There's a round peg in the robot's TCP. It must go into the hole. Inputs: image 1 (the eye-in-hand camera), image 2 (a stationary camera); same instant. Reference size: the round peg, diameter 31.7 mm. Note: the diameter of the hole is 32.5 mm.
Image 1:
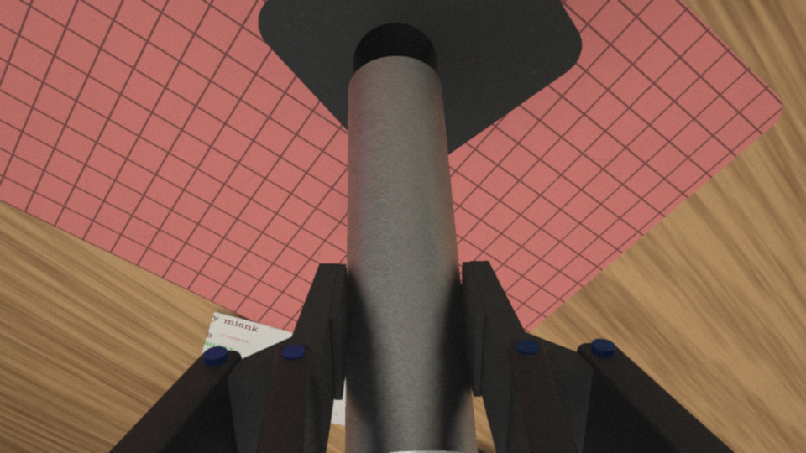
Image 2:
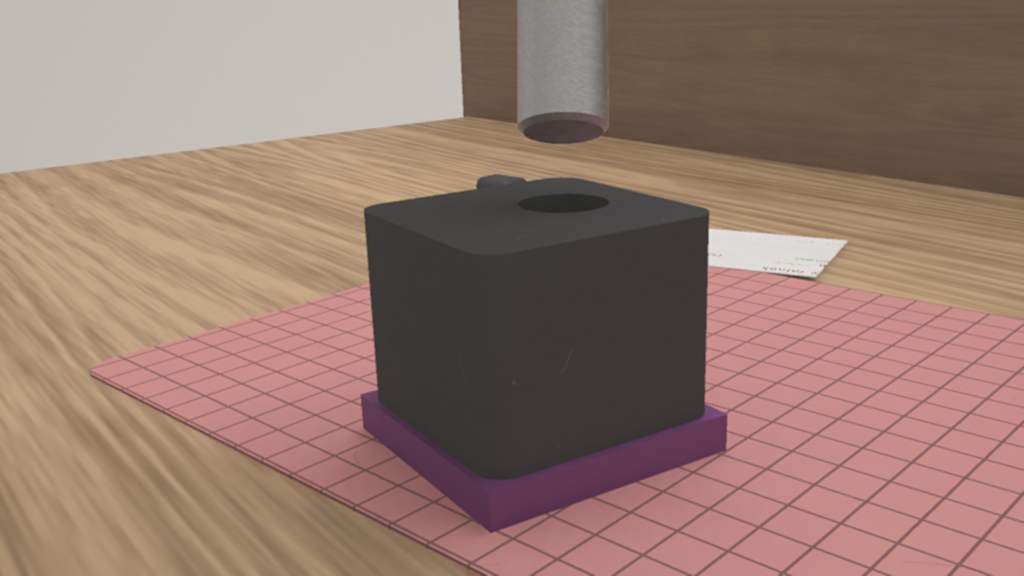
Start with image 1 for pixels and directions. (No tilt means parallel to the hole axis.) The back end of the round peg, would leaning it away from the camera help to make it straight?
No

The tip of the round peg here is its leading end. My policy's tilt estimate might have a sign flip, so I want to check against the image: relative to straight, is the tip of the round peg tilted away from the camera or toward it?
The tip is tilted toward the camera.

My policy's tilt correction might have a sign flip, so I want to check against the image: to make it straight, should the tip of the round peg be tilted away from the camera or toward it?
The tip should be tilted away from the camera.

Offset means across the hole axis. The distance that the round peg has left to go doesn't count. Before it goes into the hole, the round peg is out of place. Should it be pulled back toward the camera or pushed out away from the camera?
Pushed out
